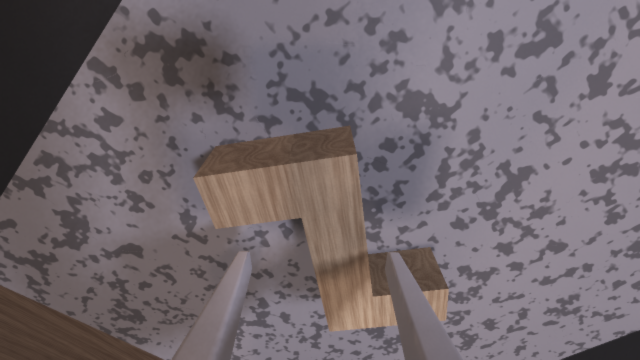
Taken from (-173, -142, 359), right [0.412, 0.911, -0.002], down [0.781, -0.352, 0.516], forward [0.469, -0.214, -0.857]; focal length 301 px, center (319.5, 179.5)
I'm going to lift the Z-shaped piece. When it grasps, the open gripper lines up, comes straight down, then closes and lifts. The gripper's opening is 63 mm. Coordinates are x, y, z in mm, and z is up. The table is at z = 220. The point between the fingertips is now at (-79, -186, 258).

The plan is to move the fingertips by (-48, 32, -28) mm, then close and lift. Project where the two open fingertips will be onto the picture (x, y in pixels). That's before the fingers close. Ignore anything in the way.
(268, 123) and (409, 124)

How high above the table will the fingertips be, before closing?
10 mm

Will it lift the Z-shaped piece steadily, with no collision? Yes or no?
No

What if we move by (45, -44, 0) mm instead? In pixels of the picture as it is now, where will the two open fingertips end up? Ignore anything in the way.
(225, 334) and (336, 335)

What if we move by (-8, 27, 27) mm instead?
(289, 280) and (465, 281)

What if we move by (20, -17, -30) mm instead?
(252, 252) and (358, 252)
